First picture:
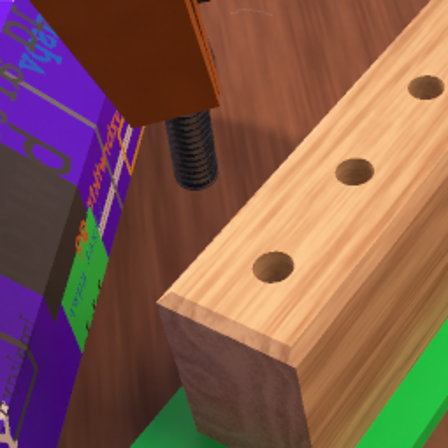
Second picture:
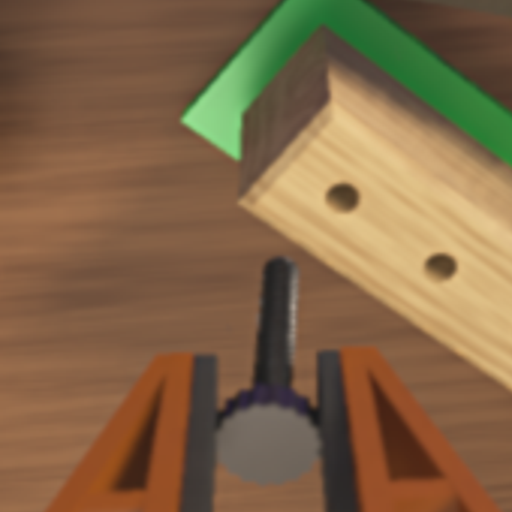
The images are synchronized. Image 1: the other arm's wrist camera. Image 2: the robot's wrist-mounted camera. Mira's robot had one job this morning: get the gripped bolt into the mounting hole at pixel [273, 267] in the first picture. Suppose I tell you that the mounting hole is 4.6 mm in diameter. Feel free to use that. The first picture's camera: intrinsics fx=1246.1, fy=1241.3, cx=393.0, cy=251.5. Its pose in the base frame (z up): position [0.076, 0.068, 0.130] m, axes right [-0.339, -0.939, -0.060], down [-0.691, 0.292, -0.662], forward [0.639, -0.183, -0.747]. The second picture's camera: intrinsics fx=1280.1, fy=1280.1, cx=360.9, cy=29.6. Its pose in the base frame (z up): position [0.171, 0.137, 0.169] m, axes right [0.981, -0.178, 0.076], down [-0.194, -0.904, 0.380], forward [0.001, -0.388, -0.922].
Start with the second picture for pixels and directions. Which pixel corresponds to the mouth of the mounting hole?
(342, 198)
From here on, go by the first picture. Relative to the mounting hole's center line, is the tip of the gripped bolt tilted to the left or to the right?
left
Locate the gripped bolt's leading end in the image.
(196, 175)
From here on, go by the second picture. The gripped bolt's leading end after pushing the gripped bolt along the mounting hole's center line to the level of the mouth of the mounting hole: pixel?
(277, 167)
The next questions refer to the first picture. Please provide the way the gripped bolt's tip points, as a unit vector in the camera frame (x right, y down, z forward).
[-0.02, 0.62, 0.78]
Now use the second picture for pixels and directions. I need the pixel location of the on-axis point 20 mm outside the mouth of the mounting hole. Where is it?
(353, 289)
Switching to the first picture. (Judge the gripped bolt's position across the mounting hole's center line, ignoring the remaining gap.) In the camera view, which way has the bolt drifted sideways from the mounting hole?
To the left
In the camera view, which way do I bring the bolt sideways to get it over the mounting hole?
To the right
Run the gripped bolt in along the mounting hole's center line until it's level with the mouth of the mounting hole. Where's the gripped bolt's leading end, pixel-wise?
(236, 331)
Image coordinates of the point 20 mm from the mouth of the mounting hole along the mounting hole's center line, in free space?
(246, 131)
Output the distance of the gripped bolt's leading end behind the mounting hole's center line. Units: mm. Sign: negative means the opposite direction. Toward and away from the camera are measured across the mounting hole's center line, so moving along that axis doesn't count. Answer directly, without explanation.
-8
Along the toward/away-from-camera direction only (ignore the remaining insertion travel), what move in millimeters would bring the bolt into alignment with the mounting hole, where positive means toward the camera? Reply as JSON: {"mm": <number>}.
{"mm": -8}
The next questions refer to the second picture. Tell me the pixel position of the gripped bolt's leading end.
(280, 270)
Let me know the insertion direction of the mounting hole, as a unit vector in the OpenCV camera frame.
[-0.08, -0.38, 0.92]
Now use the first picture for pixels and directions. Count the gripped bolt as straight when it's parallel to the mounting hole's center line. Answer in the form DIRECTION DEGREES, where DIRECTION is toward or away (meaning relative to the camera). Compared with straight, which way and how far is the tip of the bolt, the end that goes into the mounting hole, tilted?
away 4
